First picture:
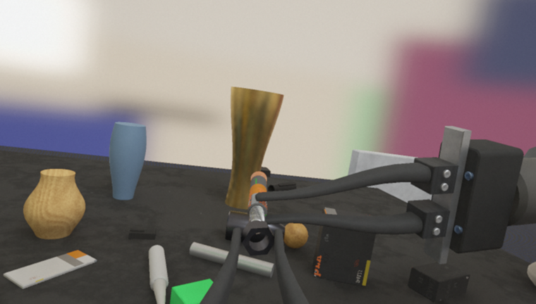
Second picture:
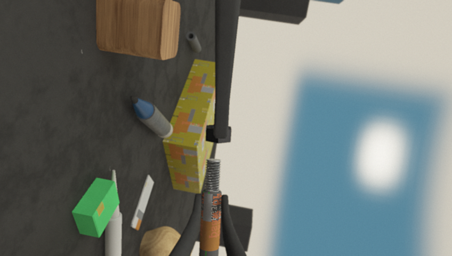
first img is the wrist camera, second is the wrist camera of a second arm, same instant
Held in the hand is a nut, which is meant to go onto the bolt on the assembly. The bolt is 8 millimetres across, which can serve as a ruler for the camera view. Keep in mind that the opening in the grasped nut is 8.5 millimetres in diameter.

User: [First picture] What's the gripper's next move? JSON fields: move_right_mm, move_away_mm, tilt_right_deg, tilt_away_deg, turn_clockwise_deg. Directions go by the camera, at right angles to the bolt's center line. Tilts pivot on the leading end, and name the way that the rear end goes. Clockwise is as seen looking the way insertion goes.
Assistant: {"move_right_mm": -0.1, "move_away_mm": 1.8, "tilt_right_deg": -11, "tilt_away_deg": 0, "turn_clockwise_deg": 0}

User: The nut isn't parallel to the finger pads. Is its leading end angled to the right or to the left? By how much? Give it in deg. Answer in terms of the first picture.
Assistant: Left, 11.3°
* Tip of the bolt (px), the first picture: (256, 226)
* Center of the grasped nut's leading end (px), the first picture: (256, 234)
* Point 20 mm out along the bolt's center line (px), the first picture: (255, 249)
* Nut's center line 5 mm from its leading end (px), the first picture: (258, 239)
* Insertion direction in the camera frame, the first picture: [-0.01, -0.25, 0.97]
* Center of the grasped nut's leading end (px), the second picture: (218, 140)
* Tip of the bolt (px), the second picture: (213, 159)
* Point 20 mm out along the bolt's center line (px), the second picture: (215, 120)
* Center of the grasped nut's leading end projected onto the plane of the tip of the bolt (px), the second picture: (217, 159)
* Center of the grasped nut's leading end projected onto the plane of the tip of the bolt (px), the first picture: (256, 223)

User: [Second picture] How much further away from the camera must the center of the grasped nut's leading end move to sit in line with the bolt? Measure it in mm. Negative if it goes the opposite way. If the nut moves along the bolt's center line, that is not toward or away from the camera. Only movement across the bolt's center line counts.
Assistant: 0
